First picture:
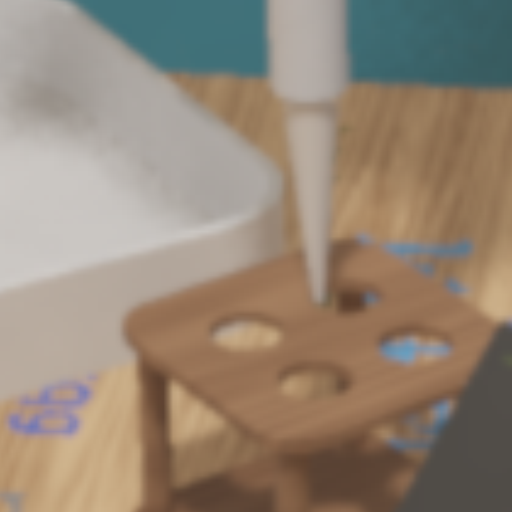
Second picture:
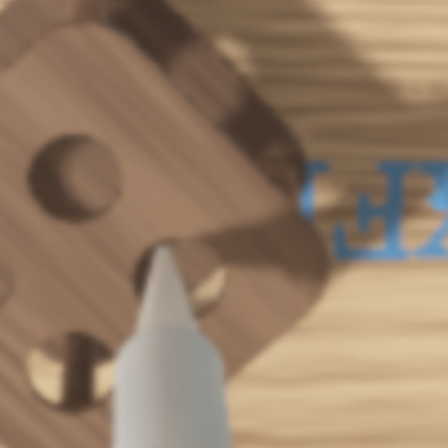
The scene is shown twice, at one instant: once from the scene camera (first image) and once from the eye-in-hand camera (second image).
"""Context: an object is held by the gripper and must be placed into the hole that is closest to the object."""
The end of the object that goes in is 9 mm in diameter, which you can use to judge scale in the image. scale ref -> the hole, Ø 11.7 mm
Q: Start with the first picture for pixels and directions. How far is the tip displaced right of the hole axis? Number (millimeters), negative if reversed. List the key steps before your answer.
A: Tip at [318, 299], hole at [345, 296]
Gap along the axis ≈ 0.2 mm
Pushed straight in, it lands at [318, 300]
Its miss has a component of 26.1 px left
Scale that way ≈ 6.36 px/mm
Offset = 26.1 / 6.36 = 4.1 mm
Answer: -4.1

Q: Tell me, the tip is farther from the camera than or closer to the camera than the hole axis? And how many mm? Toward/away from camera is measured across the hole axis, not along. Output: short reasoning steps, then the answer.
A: The first picture: tip at [318, 299], hole at [345, 296]
The second picture: tip at [163, 252], hole at [179, 280]
Let g be the gap along the axis, d the offset away from the first picture's camera, and s the offset to the right in the first picture
s ≈ -4.1 mm
In the first picture it looks -0.5 mm out along the axis: 0.87 g + 0.49 d = -0.5
In the second picture it looks -1.8 mm across the axis (right is positive): 1.0 d + 0.1 s = -1.8
Solving: g = 0.2 mm, d = -1.4 mm
Answer: Closer, 1.4 mm
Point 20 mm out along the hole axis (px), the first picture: [344, 183]
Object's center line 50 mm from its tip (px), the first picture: [306, 7]
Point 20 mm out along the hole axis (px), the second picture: [182, 348]
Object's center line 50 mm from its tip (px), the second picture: [171, 427]
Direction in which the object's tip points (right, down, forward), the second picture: [-0.02, -0.34, 0.94]
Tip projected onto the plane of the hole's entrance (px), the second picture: [163, 251]

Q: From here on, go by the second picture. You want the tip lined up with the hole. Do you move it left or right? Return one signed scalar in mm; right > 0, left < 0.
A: +1.8

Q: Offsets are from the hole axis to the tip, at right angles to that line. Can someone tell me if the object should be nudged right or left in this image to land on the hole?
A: It should be nudged right.
